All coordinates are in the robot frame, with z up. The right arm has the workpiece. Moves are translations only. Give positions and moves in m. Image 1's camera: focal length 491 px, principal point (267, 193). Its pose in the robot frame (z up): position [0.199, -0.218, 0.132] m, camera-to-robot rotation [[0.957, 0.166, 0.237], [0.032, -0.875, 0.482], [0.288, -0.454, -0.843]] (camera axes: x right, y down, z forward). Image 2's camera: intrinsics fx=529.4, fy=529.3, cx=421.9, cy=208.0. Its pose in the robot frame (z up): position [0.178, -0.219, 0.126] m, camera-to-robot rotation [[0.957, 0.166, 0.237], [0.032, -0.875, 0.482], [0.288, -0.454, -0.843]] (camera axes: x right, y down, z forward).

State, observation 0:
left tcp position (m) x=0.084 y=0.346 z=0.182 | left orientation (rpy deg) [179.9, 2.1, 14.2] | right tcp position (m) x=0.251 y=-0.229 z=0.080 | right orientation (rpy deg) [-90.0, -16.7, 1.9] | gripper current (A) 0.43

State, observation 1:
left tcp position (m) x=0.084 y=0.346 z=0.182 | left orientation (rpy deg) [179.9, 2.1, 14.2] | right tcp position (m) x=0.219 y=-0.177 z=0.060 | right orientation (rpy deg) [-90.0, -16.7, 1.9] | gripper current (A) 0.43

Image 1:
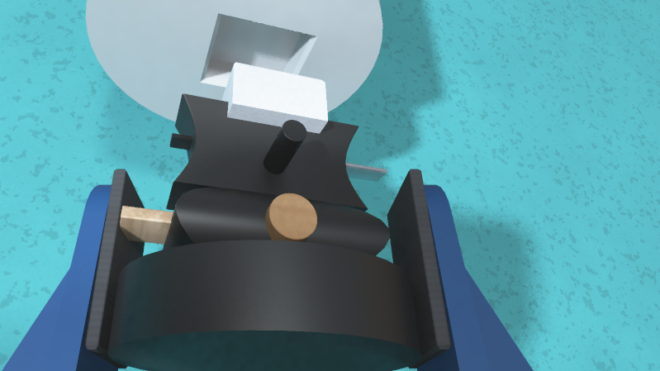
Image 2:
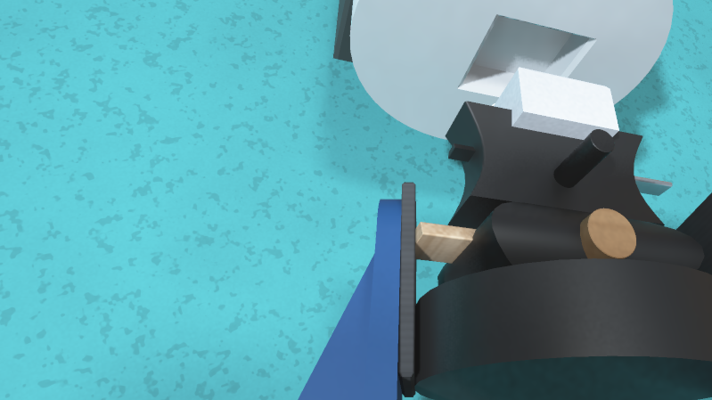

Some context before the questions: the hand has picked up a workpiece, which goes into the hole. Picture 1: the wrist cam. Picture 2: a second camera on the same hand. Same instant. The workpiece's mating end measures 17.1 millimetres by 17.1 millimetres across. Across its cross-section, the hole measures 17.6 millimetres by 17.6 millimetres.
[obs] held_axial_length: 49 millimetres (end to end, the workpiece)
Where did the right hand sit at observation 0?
x=0.251 y=-0.229 z=0.080

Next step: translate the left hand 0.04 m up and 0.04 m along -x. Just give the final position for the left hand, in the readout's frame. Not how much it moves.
x=0.044 y=0.346 z=0.222
